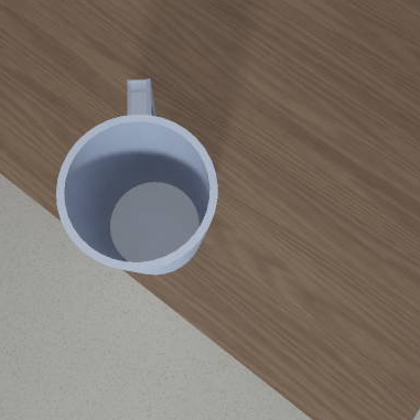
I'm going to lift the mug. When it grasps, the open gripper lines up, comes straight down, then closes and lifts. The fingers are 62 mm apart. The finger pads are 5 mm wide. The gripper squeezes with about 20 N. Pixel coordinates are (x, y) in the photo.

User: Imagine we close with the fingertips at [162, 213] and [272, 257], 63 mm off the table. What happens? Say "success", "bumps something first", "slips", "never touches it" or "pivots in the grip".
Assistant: success
